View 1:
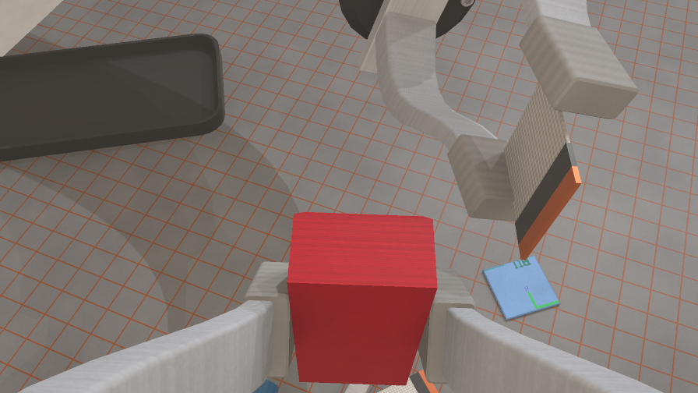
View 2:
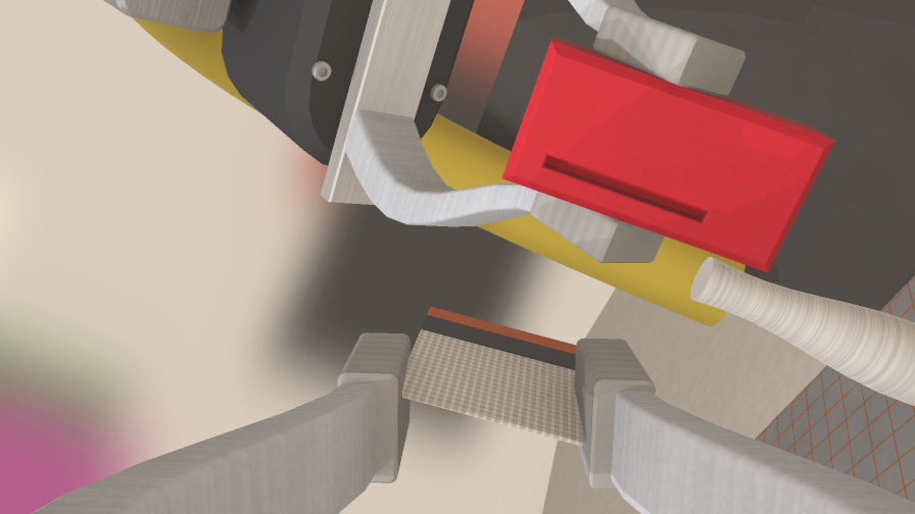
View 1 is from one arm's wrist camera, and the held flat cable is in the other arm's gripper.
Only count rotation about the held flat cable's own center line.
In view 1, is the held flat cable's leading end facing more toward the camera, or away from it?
toward
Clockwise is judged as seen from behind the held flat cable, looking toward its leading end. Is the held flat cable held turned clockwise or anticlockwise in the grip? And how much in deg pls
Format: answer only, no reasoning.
clockwise, 12.1°
